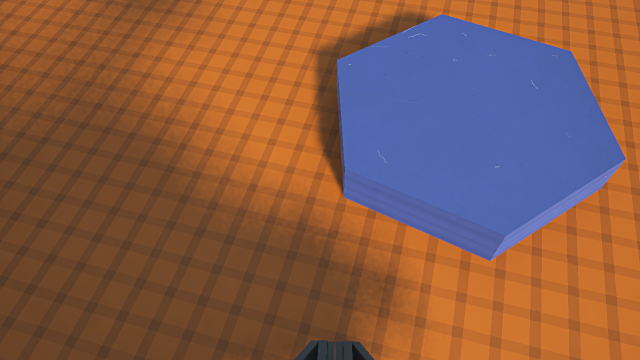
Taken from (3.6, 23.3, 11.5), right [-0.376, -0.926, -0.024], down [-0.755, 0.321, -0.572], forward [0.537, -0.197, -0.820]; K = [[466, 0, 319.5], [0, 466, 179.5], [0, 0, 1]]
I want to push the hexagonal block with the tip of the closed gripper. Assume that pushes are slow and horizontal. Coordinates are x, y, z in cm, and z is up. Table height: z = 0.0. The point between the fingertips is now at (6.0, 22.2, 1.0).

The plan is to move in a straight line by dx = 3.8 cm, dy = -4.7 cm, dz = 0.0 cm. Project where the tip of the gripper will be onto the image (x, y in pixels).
(437, 160)

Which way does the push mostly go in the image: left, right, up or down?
up

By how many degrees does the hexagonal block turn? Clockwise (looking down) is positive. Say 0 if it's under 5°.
0

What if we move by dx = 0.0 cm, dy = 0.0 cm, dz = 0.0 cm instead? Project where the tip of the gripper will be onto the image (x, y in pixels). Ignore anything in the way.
(335, 355)

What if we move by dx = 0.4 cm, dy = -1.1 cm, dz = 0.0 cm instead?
(372, 317)

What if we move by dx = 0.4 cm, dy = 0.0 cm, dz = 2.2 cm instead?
(325, 301)
